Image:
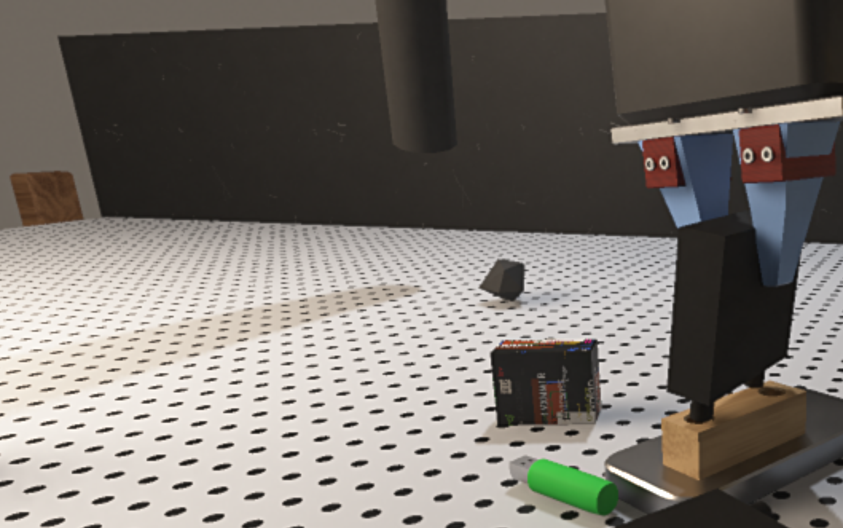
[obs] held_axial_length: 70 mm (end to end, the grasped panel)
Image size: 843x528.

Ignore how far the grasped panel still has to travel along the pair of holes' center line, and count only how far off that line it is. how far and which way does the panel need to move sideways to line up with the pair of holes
3 mm right

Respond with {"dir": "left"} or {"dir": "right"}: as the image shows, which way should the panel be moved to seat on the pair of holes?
{"dir": "right"}

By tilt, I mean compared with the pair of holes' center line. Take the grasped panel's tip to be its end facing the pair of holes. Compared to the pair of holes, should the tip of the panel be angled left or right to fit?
Right.

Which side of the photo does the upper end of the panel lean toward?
The right.

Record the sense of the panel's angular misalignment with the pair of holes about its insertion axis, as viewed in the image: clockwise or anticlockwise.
anticlockwise

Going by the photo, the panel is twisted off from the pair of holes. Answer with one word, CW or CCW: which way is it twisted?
CCW

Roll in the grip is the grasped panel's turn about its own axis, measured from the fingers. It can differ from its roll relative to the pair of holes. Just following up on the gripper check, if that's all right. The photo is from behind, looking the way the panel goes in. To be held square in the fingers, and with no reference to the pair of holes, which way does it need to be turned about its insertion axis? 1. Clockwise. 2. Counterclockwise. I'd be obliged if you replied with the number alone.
1

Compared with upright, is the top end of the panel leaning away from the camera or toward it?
toward

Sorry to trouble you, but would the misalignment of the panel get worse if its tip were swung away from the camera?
Yes
